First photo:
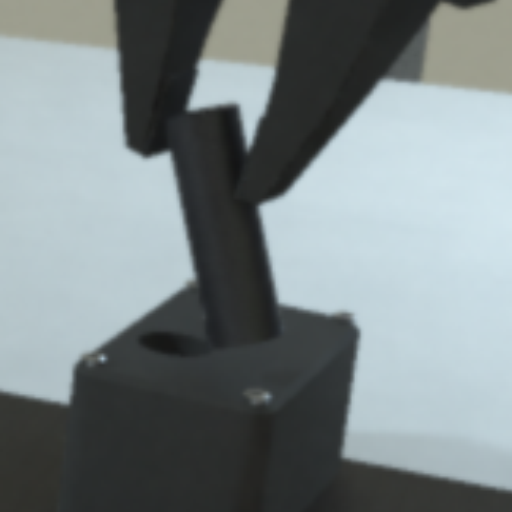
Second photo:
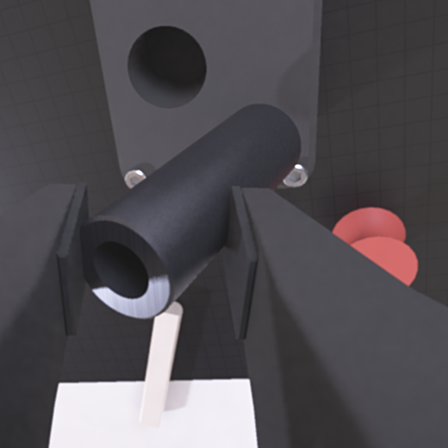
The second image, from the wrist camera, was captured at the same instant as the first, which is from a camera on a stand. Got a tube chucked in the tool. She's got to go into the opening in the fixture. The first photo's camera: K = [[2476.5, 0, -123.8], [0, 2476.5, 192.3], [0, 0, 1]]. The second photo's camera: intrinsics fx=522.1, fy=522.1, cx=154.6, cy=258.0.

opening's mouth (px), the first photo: (175, 344)
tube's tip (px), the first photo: (246, 339)
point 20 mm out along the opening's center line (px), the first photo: (183, 275)
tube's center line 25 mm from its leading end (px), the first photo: (228, 248)
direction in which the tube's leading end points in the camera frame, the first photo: [0.20, 0.98, 0.07]
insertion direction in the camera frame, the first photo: [-0.09, 0.96, 0.25]
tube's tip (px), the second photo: (261, 144)
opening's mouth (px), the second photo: (166, 68)
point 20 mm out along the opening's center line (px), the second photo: (150, 92)
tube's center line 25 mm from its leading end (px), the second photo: (217, 183)
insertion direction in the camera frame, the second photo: [0.20, -0.57, 0.80]
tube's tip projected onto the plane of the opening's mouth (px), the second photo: (263, 127)
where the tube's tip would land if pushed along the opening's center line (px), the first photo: (241, 379)
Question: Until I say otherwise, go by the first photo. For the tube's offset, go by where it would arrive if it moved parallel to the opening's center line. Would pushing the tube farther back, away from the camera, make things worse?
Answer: No
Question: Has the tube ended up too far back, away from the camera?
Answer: No
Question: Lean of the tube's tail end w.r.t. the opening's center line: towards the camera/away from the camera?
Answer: away
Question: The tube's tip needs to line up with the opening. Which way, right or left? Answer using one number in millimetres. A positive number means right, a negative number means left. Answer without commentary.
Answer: -18.9
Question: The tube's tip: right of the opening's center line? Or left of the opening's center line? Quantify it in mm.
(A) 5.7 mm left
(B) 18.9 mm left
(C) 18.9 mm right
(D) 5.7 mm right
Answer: C
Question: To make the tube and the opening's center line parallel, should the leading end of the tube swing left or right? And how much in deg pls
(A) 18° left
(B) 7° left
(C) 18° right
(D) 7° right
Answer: A
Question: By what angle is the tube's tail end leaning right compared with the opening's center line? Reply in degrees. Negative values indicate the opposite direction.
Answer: -18
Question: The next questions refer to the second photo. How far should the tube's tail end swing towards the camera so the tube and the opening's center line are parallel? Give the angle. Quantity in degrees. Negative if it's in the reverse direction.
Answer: 5
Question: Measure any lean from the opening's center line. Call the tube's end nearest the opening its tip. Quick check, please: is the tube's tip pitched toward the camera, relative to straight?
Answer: Yes
